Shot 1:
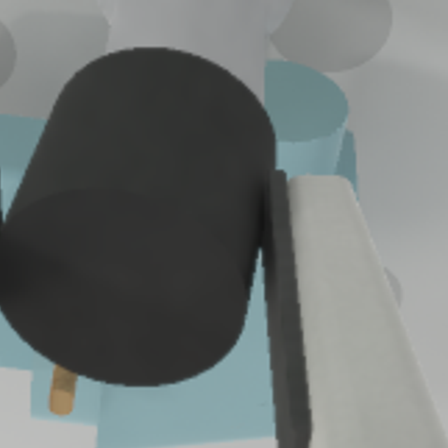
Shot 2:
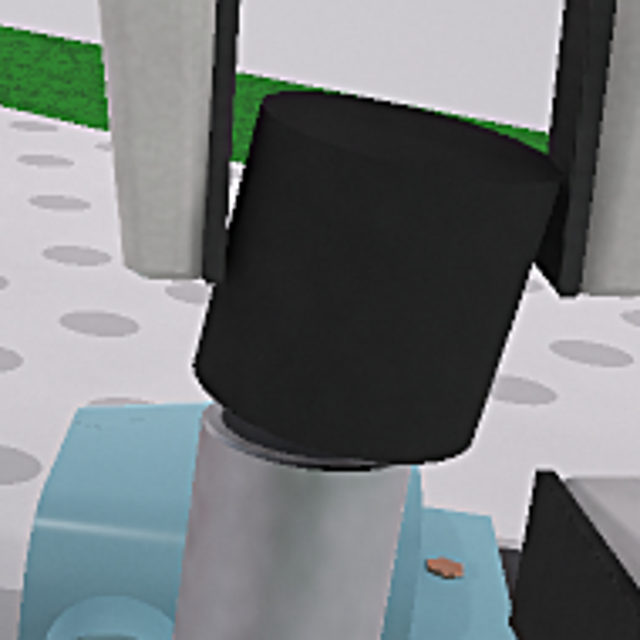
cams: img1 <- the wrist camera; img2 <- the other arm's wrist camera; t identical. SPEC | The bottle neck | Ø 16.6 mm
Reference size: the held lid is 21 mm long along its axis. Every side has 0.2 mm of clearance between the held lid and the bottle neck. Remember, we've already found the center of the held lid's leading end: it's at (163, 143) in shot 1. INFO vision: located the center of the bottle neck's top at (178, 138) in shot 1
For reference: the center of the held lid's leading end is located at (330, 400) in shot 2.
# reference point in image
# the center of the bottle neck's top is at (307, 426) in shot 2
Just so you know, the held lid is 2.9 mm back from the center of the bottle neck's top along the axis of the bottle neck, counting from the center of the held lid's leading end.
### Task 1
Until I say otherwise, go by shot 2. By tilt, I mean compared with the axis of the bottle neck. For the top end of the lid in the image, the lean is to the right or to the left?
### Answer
right
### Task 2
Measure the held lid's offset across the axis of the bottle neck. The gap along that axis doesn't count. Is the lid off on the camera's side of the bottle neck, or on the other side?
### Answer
the camera's side
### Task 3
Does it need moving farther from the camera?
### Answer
Yes.
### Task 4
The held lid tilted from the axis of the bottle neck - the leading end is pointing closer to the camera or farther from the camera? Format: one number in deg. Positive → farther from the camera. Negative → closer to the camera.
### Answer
1.4
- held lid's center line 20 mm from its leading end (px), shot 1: (120, 282)
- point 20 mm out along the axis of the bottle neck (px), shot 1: (164, 281)
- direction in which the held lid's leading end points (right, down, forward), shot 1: [0.17, -0.60, 0.78]
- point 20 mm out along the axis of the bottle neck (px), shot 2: (345, 177)
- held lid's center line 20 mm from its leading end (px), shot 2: (404, 152)
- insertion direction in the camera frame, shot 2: [-0.07, 0.94, 0.34]
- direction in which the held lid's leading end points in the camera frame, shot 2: [-0.17, 0.91, 0.39]
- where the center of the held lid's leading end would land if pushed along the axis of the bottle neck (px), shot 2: (325, 434)
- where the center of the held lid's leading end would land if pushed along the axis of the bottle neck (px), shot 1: (165, 125)
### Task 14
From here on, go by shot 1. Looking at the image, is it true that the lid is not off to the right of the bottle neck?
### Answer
Yes
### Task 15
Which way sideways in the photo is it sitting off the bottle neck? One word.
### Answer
left
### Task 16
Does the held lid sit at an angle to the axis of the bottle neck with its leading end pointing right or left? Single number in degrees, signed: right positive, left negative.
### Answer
6.8
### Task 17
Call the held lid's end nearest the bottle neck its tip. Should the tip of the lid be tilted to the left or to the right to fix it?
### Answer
The tip should be tilted to the left.
